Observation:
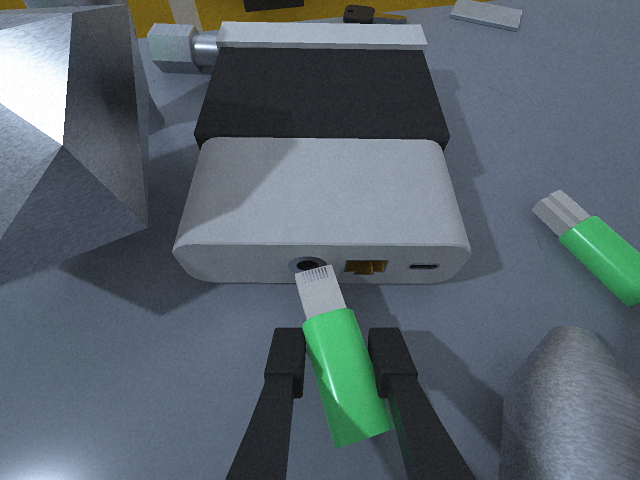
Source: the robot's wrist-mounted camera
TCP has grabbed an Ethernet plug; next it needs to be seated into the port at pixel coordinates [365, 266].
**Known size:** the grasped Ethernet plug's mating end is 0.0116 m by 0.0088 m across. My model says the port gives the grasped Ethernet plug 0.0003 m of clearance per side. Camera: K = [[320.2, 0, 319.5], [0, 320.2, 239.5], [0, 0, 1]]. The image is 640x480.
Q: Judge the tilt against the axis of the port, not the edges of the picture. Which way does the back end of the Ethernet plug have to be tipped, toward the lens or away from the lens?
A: Toward the lens
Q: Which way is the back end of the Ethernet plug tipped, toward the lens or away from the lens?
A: Away from the lens
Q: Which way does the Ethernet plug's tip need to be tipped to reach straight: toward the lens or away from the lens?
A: Away from the lens, by 2°.
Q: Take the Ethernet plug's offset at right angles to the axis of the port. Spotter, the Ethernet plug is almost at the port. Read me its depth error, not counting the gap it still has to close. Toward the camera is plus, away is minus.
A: +2 mm
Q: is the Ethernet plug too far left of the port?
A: yes
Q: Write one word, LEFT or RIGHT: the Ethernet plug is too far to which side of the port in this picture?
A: LEFT
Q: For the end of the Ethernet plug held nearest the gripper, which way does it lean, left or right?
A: right
